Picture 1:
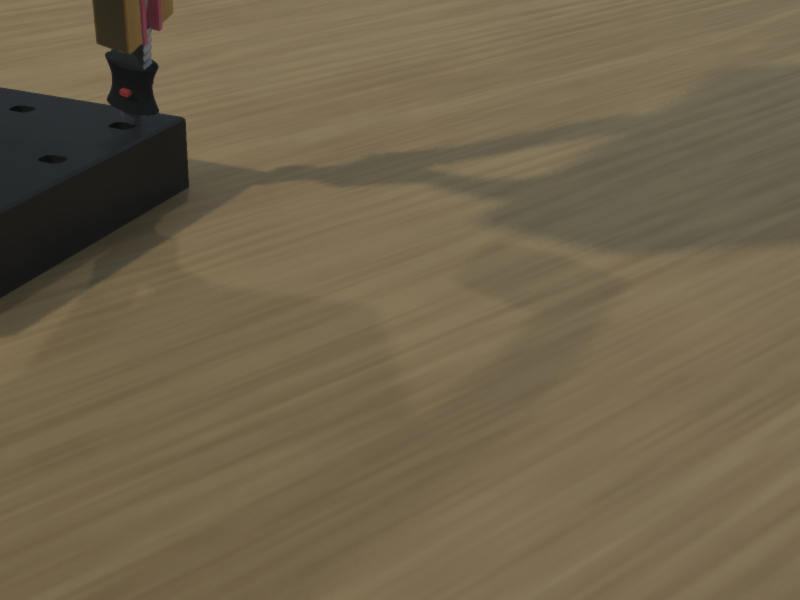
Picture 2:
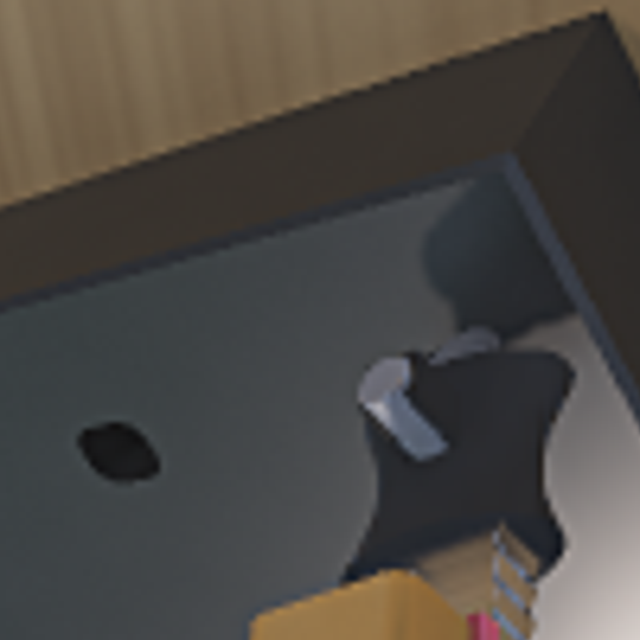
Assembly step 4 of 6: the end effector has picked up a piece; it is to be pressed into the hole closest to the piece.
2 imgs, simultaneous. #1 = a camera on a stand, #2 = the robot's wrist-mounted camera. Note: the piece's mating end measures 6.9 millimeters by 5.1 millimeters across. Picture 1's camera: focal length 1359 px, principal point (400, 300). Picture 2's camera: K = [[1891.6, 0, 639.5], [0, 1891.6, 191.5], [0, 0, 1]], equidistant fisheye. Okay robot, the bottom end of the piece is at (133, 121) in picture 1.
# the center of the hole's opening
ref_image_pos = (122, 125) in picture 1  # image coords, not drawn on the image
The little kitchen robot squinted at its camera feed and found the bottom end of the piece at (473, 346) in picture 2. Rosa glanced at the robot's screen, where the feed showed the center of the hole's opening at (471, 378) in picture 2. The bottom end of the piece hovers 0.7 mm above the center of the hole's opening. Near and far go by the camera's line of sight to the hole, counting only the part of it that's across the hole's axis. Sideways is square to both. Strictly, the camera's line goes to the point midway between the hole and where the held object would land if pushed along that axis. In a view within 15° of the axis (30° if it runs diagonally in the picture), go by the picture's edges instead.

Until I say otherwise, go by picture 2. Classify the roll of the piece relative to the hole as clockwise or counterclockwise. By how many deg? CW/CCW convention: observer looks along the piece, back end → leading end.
Counterclockwise, 3°
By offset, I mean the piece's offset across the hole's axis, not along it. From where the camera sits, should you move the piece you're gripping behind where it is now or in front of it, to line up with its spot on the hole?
Behind
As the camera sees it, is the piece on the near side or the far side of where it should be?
the near side
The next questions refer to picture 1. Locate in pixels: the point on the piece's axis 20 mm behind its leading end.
(131, 64)
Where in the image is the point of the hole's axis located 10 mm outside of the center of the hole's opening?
(119, 93)
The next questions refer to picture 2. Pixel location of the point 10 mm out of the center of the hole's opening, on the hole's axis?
(423, 461)
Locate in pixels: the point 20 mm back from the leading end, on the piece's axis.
(451, 555)
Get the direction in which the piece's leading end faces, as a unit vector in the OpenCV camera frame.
[0.01, -0.62, 0.78]
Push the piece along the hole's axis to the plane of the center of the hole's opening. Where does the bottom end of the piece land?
(476, 341)
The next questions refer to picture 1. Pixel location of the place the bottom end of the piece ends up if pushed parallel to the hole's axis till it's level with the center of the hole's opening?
(133, 123)
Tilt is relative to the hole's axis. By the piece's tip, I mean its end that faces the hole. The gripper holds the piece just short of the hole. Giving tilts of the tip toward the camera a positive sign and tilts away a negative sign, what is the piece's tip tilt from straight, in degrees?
-16°
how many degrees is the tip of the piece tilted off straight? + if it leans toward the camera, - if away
-16°
